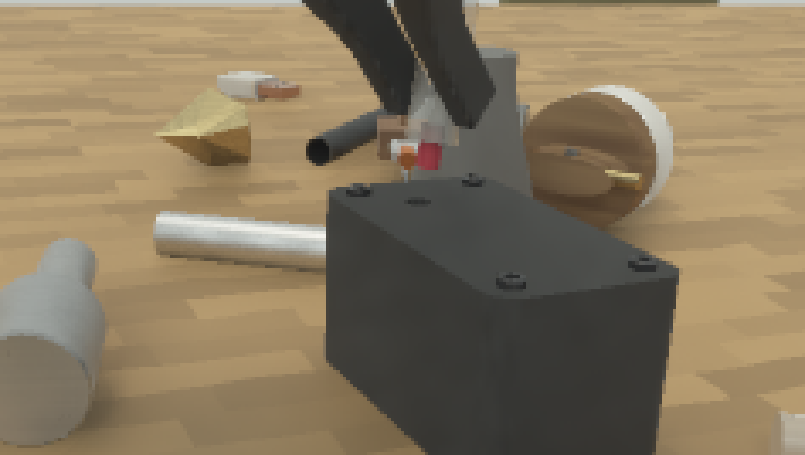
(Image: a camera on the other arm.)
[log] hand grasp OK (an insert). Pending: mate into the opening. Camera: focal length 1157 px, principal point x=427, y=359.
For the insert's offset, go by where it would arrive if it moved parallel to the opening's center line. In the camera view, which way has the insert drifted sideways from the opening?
To the right
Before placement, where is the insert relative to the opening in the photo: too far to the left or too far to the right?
It's too far to the right.
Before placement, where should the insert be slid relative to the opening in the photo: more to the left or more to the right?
It should be slid more to the left.
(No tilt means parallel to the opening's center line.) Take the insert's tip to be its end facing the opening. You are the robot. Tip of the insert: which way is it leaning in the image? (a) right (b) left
b
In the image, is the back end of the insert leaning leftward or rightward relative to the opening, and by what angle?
Rightward, 6°
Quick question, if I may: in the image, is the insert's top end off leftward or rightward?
It is off 6° rightward.
